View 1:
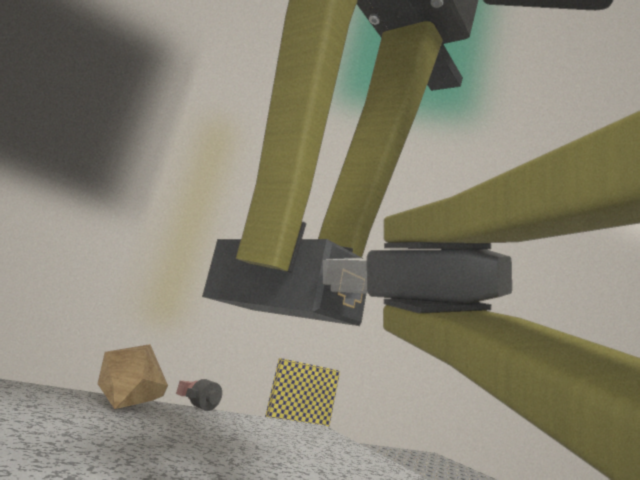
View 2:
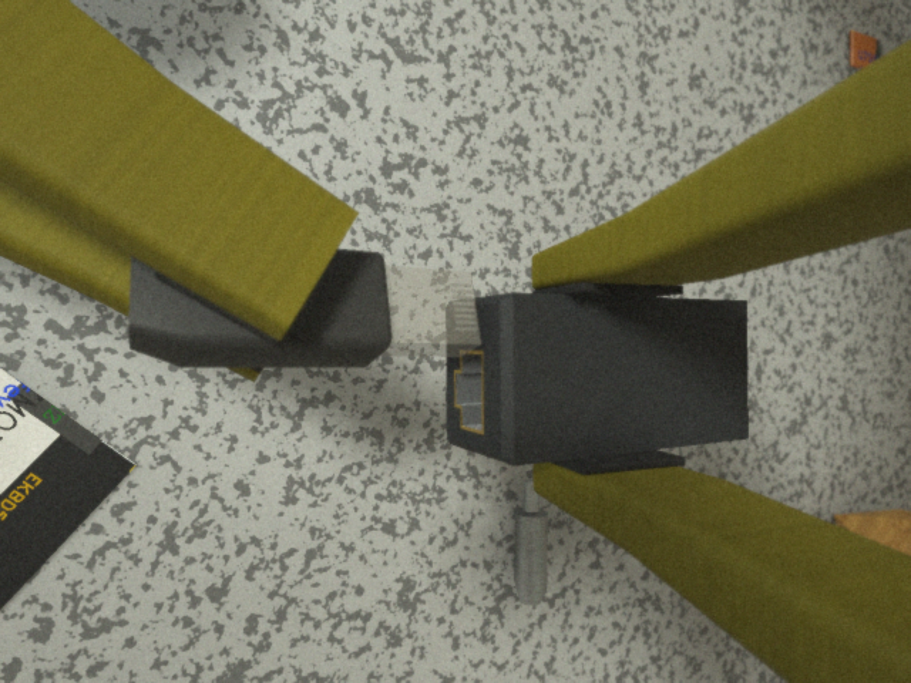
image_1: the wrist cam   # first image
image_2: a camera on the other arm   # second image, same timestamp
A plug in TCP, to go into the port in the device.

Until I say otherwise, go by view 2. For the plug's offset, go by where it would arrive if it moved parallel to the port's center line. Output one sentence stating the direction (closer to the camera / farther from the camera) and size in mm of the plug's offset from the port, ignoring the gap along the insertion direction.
The plug is 2.1 mm closer to the camera.
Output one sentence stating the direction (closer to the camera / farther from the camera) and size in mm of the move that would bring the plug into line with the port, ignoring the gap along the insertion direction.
Move it 2.1 mm farther from the camera.
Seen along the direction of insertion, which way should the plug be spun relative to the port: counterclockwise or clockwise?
It should be spun clockwise.
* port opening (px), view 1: (352, 286)
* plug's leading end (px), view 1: (335, 270)
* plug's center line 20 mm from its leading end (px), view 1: (397, 272)
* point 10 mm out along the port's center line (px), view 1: (380, 288)
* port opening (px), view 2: (471, 390)
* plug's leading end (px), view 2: (467, 315)
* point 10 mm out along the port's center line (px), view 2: (413, 393)
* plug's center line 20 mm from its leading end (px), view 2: (341, 309)
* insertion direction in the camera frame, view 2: [0.89, 0.00, 0.45]
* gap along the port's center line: 1.7 mm
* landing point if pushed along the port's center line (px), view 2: (476, 315)
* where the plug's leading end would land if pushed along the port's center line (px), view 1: (330, 270)
